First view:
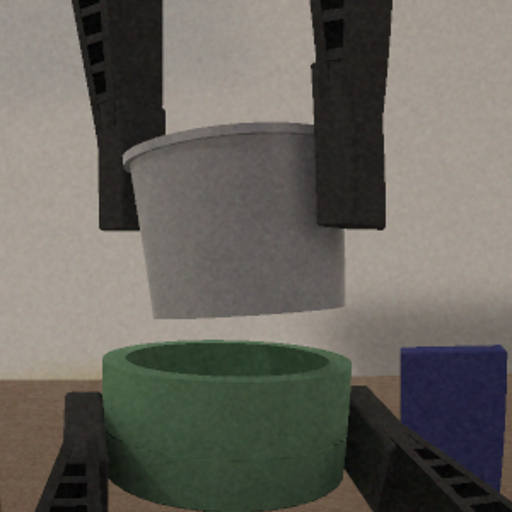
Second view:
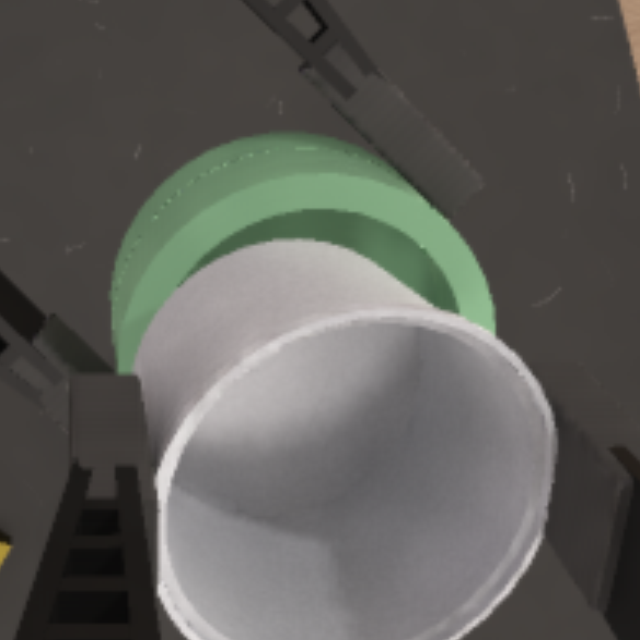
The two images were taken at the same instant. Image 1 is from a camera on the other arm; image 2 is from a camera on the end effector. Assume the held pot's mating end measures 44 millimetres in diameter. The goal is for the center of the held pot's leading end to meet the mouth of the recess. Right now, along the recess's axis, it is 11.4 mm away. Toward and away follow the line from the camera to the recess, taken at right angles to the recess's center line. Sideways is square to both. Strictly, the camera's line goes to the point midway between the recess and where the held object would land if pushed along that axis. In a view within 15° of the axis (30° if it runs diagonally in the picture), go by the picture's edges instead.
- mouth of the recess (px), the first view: (227, 357)
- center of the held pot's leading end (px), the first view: (249, 311)
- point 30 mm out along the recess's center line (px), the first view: (228, 229)
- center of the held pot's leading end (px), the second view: (281, 385)
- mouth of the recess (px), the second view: (311, 361)
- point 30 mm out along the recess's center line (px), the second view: (354, 451)
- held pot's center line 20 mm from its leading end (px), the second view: (321, 448)
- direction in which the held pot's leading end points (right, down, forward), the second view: [-0.12, -0.34, 0.93]
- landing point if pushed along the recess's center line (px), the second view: (269, 354)
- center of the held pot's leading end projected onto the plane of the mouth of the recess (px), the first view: (248, 360)
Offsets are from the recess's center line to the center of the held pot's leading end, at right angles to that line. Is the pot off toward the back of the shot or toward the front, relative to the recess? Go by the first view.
Toward the front
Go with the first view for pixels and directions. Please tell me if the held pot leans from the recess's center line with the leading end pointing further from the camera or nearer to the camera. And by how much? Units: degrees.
3° nearer
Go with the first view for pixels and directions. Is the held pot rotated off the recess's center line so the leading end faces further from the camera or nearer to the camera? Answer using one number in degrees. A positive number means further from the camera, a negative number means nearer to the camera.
-3
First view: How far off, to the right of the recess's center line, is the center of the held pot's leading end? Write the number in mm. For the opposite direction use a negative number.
+4.9
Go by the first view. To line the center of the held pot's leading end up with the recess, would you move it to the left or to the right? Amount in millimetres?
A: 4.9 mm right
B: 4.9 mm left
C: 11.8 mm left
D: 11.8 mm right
B
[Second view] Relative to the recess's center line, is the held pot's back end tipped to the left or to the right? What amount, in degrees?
5° right
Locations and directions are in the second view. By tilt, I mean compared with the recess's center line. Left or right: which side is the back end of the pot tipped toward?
Right
